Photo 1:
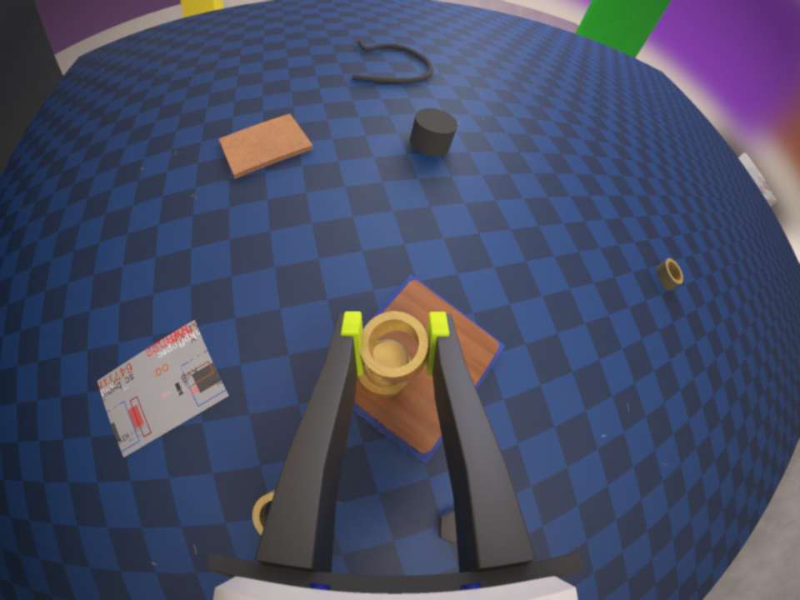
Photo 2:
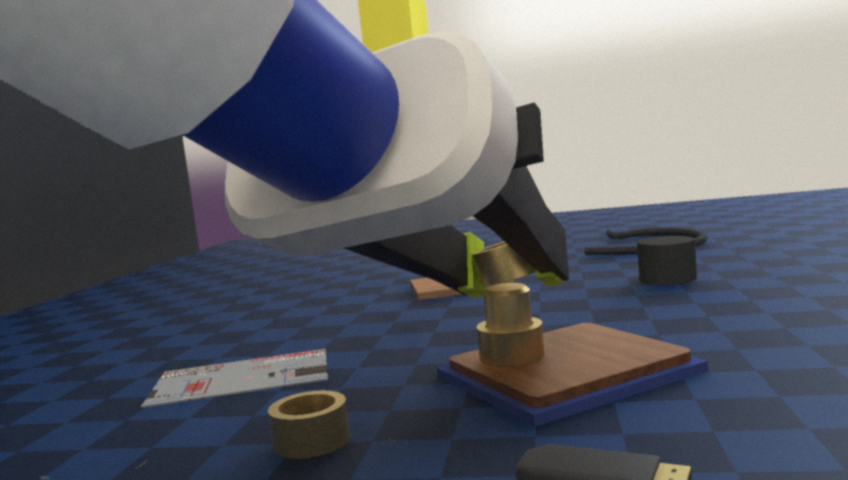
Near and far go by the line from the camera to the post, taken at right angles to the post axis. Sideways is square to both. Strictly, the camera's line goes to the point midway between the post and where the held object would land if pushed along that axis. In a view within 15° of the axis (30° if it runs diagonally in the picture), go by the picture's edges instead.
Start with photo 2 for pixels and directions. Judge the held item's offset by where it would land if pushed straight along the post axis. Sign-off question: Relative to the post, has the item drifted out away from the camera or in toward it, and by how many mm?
Out away from the camera, 0.9 mm
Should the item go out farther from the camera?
No
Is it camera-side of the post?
No.
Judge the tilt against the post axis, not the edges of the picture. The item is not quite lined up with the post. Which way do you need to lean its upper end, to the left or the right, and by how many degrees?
To the right, 13°
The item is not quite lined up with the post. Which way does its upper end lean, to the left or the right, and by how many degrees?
To the left, 13°
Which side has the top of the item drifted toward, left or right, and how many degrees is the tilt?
Left, 13°
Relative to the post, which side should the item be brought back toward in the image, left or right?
Left
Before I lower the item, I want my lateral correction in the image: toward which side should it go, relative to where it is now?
The left.
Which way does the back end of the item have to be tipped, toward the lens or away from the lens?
Toward the lens
